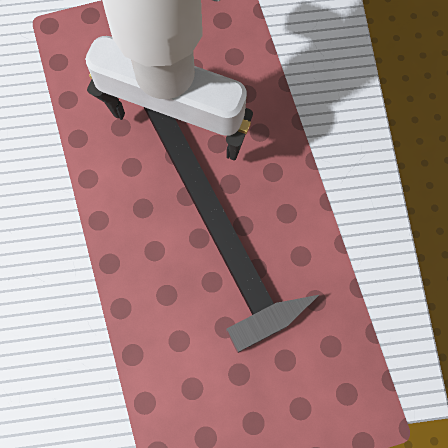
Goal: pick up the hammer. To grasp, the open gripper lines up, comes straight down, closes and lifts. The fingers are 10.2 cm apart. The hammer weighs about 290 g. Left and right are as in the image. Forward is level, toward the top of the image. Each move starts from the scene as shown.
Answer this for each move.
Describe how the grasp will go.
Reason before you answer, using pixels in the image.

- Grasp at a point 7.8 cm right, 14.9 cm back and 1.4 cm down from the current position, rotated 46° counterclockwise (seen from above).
Open fingertips: [209, 325] and [314, 277]
Their height above the table: 1.2 cm
Way in: clear.
The fingers overlap it by 0.5 cm from their tips.
Width at the pads: 1.8 cm
Once gripped, the pads press on it head-on.
Weight: about 290 g
Center of mass: [256, 303], 0.2 cm horizontally from the middle of where it's gripped
The pads can hold that.
Answer: It's held firmly, and lifts cleanly.

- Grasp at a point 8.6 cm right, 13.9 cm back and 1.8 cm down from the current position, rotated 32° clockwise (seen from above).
Open fingertips: [235, 245] and [306, 336]
Their height above the table: 0.8 cm
Way in: a finger hits the hammer at [237, 239].
Answer: A finger hits the hammer on the way in.

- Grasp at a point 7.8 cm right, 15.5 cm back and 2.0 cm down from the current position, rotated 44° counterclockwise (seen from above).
Open fingertips: [208, 331] and [314, 286]
Their height above the table: 0.5 cm
Way in: clear.
The fingers overlap it by 1.7 cm from their tips.
Width at the pads: 1.9 cm
Once gripped, the pads press on it head-on.
Weight: about 290 g
Center of mass: [256, 303], 0.9 cm horizontally from the middle of where it's gripped
The pads can hold that.
Answer: It's held firmly, and lifts cleanly.

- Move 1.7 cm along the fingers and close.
Open fingertips: [126, 124] and [227, 161]
Their height above the table: 0.9 cm
Way in: clear.
The fingers overlap it by 0.8 cm from their tips.
Width at the pads: 3.6 cm
Once gripped, the pads press on it about 30° from head-on.
Weight: about 290 g
Center of mass: [256, 303], 16.9 cm horizontally from the middle of where it's gripped
That's more twist than the pads can resist.
Answer: It swings in the fingers, since they grip too far from its center of mass.

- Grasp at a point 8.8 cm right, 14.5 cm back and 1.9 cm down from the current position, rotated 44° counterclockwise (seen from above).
Open fingertips: [220, 320] and [325, 275]
Their height above the table: 0.6 cm
Way in: clear.
The fingers overlap it by 1.0 cm from their tips.
Width at the pads: 1.9 cm
Once gripped, the pads press on it head-on.
Weight: about 290 g
Center of mass: [256, 303], 0.2 cm horizontally from the middle of where it's gripped
The pads can hold that.
Answer: It's held firmly, and lifts cleanly.

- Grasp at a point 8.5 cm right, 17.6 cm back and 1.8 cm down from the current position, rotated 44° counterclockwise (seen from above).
Open fingertips: [216, 356] and [323, 310]
Their height above the table: 0.7 cm
Way in: clear.
The fingers overlap it by 1.5 cm from their tips.
They meet a corner or a slope.
That's too steep for friction to hold.
Answer: It slips out as the fingers close.

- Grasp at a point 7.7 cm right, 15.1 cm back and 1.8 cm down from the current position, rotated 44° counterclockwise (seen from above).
Open fingertips: [207, 326] and [313, 282]
Their height above the table: 0.7 cm
Way in: clear.
The fingers overlap it by 0.9 cm from their tips.
Width at the pads: 1.9 cm
Once gripped, the pads press on it head-on.
Weight: about 290 g
Center of mass: [256, 303], 0.2 cm horizontally from the middle of where it's gripped
The pads can hold that.
Answer: It's held firmly, and lifts cleanly.

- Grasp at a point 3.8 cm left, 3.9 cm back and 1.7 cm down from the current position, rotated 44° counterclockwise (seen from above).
Open fingertips: [82, 202] and [185, 161]
Their height above the table: 0.8 cm
Way in: a finger hits the hammer at [188, 160].
Answer: A finger hits the hammer on the way in.
